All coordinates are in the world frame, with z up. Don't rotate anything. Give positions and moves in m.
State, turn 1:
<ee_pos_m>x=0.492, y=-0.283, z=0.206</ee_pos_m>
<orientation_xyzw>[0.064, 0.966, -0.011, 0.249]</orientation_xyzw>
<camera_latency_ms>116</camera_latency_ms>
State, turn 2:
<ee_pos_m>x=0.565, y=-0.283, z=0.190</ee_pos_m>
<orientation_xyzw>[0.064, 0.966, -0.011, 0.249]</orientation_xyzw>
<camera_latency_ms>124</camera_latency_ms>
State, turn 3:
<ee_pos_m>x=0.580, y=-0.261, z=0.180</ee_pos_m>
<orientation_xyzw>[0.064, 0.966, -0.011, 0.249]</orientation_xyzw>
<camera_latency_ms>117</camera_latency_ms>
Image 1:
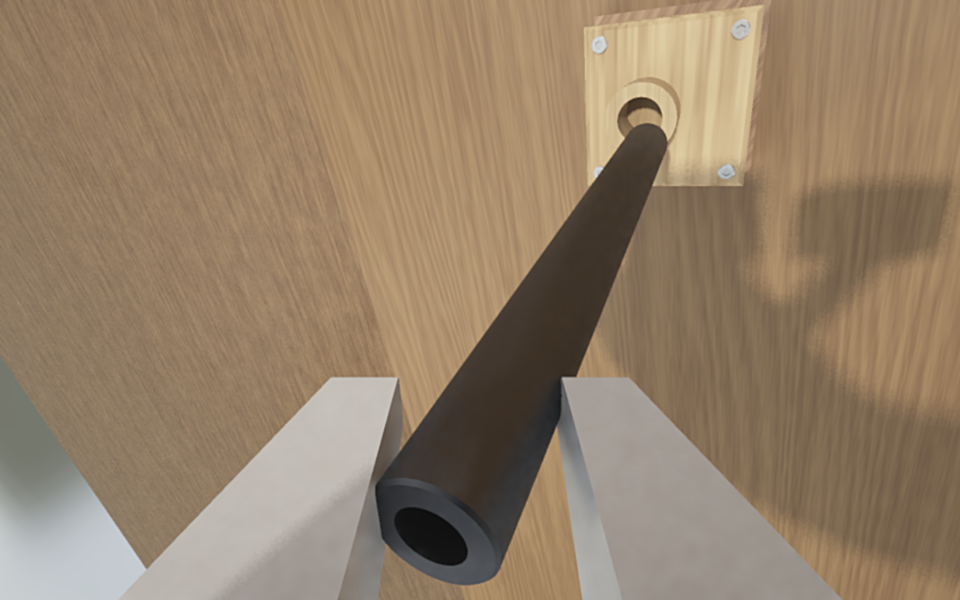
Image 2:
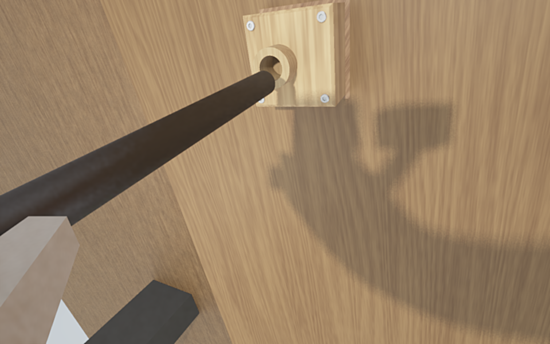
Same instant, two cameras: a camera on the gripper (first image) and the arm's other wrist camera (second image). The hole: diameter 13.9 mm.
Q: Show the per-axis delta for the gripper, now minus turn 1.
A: x=0.088, y=0.022, z=-0.026
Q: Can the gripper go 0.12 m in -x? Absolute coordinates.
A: x=0.460, y=-0.261, z=0.180
